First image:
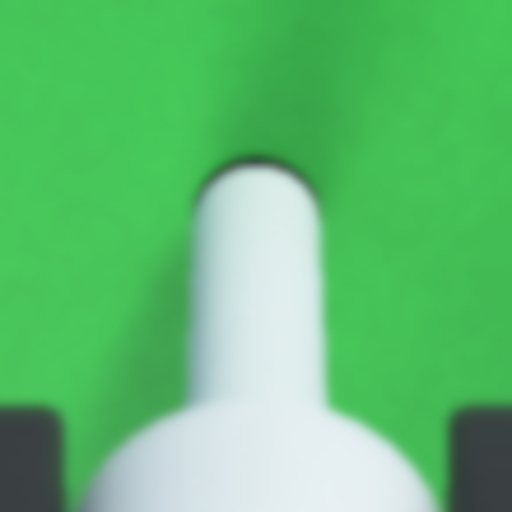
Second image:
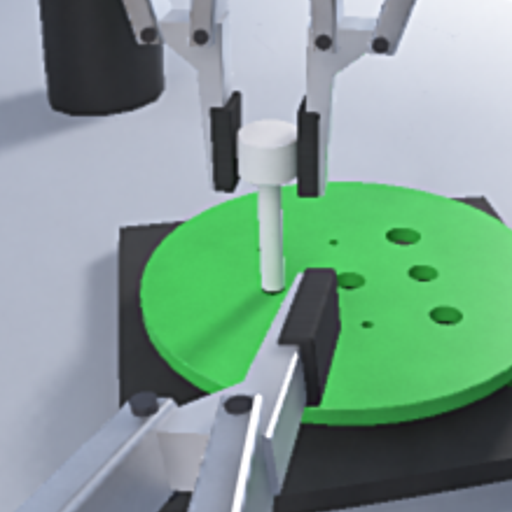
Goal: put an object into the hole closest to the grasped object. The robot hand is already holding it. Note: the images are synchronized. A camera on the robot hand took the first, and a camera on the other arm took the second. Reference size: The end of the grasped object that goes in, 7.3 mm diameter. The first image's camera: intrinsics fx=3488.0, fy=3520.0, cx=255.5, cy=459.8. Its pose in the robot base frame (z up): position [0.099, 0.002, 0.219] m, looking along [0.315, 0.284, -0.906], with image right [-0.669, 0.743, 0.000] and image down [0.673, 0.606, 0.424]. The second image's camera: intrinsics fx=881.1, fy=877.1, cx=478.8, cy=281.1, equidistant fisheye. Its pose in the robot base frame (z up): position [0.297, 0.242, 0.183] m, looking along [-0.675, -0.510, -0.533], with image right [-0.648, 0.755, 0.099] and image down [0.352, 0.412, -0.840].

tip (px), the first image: [256, 226]
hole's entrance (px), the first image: [256, 216]
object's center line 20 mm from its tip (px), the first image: [256, 377]
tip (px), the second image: [273, 284]
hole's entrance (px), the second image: [273, 288]
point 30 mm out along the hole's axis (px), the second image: [271, 206]
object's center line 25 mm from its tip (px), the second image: [270, 217]
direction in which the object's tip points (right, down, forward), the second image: [-0.10, 0.82, 0.56]
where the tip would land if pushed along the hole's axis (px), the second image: [273, 288]
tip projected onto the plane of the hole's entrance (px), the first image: [256, 217]
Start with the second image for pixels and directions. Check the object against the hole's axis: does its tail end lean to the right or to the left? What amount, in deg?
0 degrees
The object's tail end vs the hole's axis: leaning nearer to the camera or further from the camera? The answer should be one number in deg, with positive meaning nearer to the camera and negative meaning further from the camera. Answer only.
2
